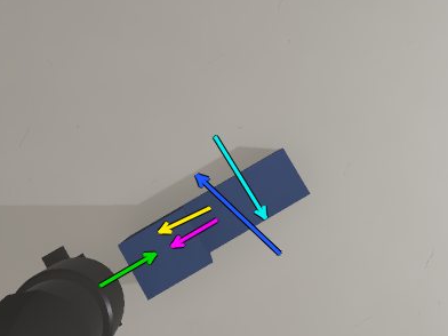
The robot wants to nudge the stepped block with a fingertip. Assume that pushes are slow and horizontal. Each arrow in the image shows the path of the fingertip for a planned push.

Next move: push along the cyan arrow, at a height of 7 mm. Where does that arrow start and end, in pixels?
From (215, 137) to (264, 217)

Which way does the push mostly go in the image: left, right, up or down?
down

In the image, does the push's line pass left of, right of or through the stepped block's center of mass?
Right of it

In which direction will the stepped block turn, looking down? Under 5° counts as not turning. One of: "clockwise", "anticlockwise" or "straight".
clockwise
